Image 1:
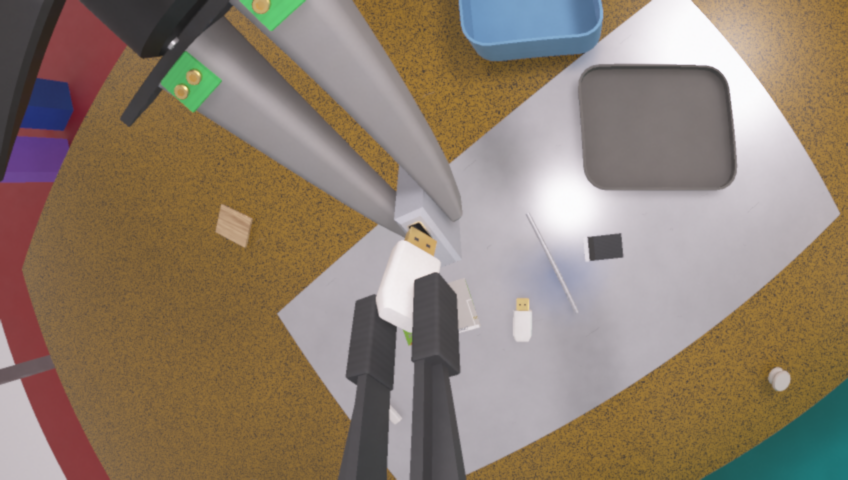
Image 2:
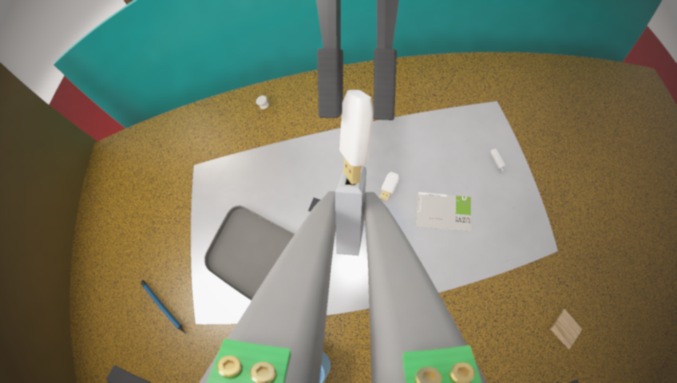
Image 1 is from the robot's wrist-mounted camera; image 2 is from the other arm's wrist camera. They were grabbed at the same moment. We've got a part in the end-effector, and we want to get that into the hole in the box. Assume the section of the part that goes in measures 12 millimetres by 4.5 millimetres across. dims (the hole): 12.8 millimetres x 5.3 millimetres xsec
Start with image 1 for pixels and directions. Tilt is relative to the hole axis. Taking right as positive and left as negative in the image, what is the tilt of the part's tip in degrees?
9°

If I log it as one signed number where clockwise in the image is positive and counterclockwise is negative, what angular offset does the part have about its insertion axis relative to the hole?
-29°

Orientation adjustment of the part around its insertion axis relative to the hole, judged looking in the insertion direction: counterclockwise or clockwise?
clockwise

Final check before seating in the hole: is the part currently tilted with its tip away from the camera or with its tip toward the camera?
It is tilted with its tip 5° away from the camera.

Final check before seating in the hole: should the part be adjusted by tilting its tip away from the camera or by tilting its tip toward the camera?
It should be adjusted by tilting its tip 5° toward the camera.

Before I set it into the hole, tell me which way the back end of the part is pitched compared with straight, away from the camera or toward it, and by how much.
Toward the camera by 5°

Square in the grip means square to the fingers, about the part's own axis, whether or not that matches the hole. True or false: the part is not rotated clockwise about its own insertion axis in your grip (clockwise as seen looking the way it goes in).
True
